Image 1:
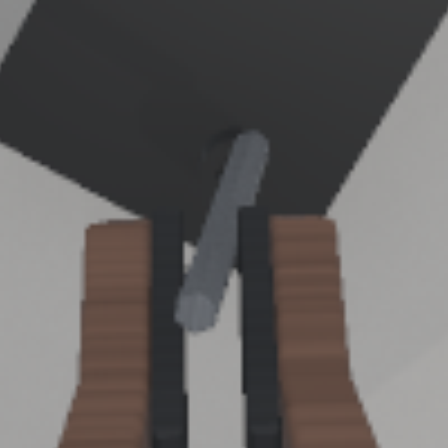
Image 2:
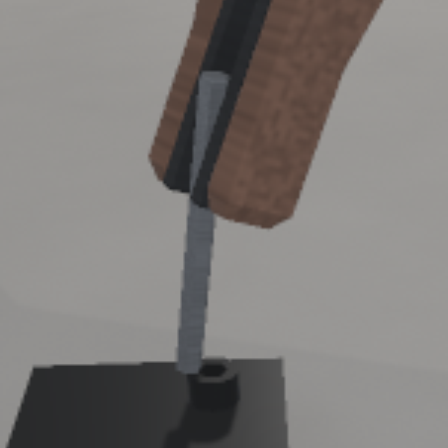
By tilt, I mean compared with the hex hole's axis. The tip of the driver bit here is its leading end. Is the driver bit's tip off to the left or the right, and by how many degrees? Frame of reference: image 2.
The left, 7°
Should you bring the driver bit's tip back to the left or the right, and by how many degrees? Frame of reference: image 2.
The right, 7°
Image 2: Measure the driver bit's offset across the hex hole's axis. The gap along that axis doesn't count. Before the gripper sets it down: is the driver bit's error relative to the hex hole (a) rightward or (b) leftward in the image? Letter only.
b
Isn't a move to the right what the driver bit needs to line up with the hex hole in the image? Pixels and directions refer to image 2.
Yes
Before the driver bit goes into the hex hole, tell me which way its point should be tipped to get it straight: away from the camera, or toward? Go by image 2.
Toward
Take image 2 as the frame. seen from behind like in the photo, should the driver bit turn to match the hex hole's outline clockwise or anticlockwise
clockwise
